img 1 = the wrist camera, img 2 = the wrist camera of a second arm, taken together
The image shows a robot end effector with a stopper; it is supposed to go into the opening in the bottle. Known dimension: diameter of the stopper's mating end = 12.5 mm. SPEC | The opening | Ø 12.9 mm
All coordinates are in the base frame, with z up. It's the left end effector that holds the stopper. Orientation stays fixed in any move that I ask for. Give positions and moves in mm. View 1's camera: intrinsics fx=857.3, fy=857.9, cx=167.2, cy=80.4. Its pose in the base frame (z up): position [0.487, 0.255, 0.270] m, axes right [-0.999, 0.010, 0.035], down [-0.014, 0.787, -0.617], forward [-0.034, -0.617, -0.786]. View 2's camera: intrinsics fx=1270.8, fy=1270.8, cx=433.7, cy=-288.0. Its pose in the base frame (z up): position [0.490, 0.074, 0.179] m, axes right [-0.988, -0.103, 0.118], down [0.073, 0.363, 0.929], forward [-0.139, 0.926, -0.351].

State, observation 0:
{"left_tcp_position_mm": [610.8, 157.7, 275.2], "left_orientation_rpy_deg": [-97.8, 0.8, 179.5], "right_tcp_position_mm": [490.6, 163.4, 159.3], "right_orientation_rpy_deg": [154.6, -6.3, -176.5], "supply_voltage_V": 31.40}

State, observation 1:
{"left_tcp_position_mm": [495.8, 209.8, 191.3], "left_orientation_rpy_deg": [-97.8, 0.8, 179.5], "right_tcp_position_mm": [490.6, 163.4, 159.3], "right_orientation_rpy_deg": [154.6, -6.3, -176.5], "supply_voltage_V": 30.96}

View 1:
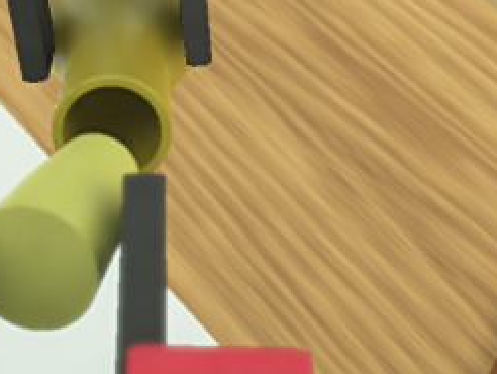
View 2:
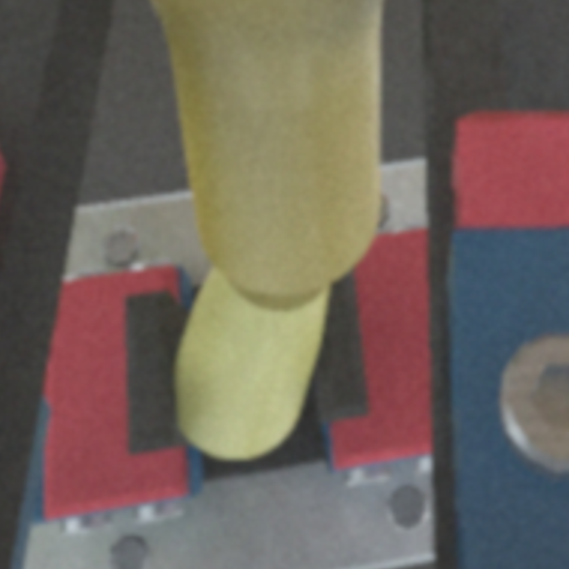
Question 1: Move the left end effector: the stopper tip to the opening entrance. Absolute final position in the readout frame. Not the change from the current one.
[494.5, 201.2, 187.4]
